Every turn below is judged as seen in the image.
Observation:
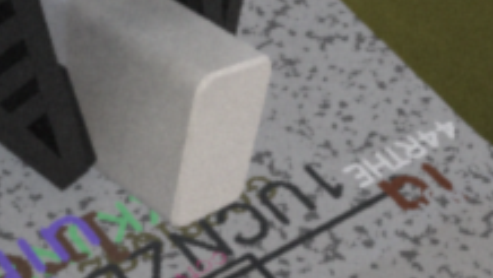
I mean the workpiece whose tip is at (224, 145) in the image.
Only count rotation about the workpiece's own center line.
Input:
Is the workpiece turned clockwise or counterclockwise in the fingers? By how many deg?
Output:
24° clockwise

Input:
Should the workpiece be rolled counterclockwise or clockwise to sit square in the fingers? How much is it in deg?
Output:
24° counterclockwise

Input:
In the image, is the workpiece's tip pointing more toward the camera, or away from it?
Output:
toward
